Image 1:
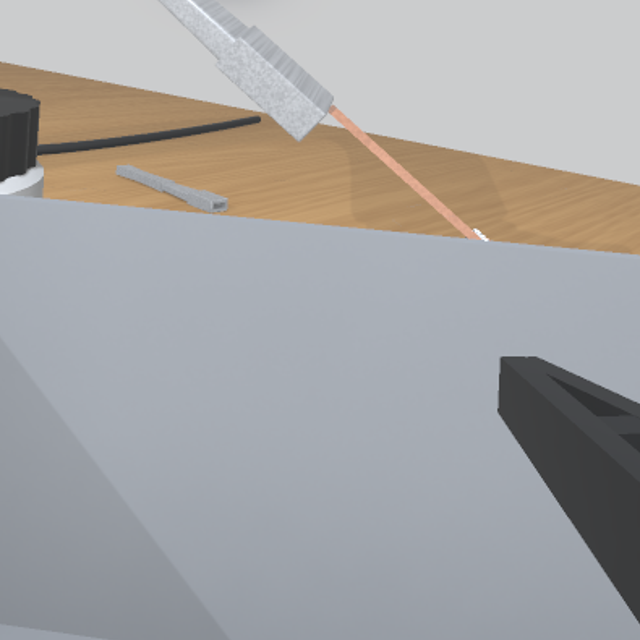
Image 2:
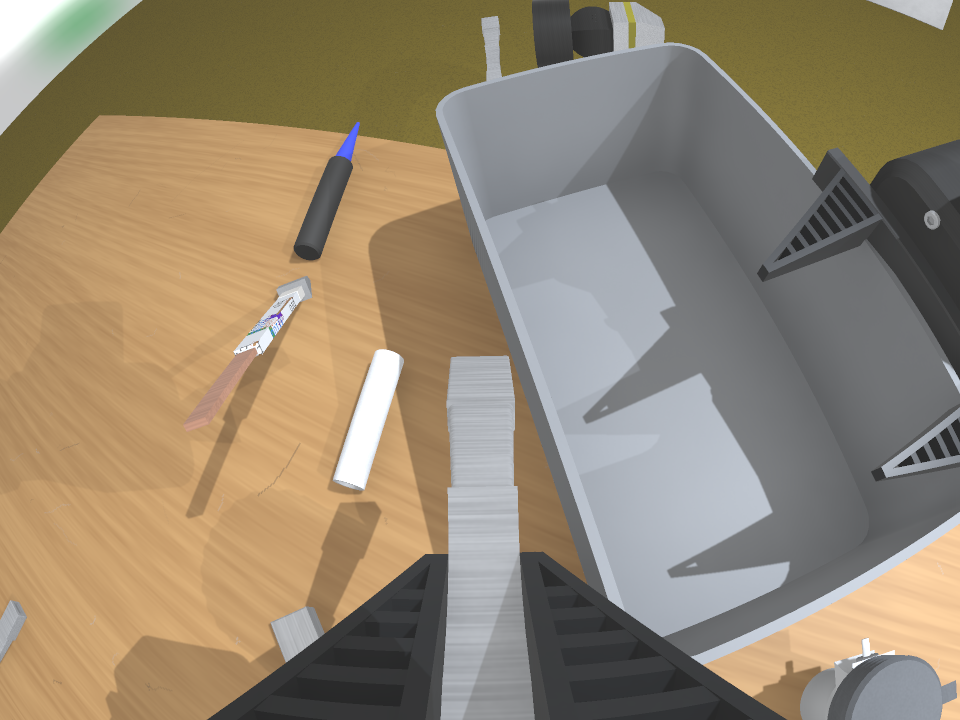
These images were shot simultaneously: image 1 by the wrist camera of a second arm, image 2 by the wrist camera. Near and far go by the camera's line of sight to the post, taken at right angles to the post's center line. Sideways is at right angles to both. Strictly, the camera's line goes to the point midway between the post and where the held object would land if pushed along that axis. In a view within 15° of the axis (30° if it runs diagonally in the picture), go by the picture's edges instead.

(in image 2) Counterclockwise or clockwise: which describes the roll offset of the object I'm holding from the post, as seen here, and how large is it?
Clockwise, 16°.

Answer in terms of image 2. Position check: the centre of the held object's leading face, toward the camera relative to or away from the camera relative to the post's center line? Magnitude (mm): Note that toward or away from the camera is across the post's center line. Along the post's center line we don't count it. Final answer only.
toward, 47.7 mm

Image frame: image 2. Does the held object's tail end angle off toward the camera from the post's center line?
no

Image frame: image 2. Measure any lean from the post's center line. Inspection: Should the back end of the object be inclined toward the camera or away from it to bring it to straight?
The back end should be inclined 4° toward the camera.
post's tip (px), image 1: (331, 109)
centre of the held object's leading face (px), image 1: (317, 119)
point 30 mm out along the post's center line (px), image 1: (246, 31)
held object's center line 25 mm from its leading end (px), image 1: (207, 19)
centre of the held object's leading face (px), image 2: (480, 370)
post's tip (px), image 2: (195, 424)
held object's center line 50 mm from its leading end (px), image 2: (483, 537)
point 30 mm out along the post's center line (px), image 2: (151, 491)
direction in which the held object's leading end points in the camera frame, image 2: [-0.01, -0.41, 0.91]
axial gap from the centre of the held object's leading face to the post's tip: 15.8 mm
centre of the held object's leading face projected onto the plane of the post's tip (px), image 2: (472, 343)
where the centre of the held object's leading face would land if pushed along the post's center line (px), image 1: (387, 182)

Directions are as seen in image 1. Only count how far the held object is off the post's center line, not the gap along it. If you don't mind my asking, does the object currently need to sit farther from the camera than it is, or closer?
farther

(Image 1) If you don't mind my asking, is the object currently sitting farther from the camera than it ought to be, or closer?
closer
